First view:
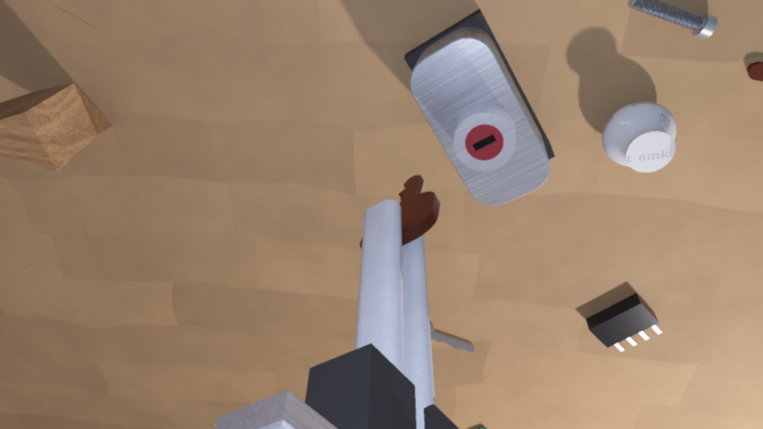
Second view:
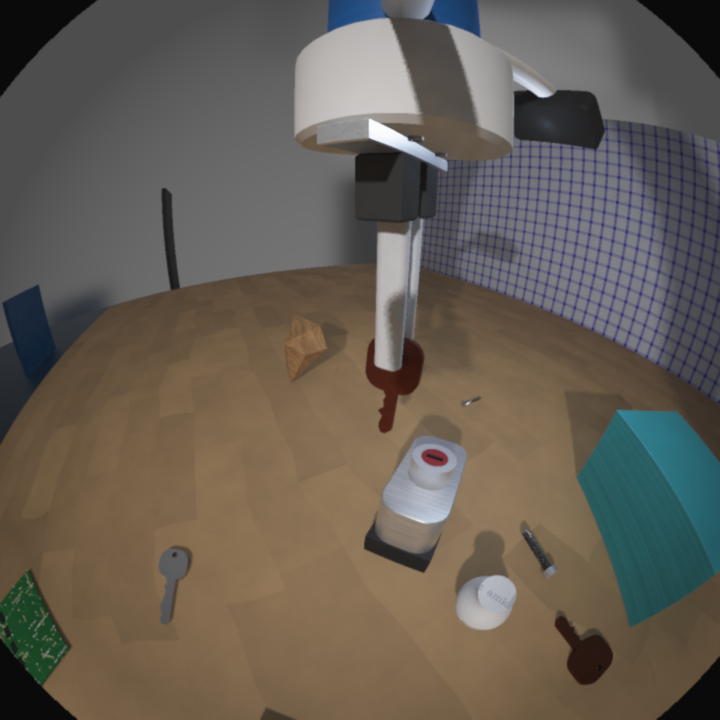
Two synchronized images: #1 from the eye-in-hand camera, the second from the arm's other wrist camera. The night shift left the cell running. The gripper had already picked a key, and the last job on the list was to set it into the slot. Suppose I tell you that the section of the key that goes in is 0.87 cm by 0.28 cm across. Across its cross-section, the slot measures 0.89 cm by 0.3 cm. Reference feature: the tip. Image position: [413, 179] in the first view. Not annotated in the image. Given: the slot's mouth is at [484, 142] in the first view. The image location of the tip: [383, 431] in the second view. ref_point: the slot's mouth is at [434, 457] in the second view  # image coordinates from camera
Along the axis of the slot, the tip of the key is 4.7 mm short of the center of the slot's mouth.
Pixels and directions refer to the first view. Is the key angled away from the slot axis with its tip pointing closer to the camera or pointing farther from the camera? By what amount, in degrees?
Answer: Farther, 1 degree
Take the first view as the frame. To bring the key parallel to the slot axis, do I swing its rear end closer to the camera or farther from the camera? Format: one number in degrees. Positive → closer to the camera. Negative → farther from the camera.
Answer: -1
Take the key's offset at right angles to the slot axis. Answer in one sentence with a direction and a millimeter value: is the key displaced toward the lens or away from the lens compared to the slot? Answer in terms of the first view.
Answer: It is displaced 17.7 mm away from the lens.
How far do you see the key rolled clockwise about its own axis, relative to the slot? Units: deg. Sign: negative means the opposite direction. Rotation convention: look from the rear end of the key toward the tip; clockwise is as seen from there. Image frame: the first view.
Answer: 0
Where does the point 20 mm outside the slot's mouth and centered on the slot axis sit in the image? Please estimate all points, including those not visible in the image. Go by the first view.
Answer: [484, 161]
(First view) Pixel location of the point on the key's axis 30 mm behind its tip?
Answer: [403, 212]
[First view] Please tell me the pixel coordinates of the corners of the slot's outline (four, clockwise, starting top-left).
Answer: [472, 144], [492, 134], [496, 140], [475, 151]
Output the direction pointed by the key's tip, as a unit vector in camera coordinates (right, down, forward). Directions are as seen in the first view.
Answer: [0.17, -0.44, 0.88]
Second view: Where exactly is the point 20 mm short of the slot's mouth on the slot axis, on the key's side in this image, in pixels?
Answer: [443, 425]
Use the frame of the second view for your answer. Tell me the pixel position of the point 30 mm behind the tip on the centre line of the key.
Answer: [391, 381]
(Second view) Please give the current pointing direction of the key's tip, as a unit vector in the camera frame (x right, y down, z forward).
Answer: [-0.11, 0.92, 0.37]
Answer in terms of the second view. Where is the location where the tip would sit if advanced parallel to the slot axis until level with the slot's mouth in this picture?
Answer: [382, 438]
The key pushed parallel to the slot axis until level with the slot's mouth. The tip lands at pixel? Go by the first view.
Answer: [414, 175]
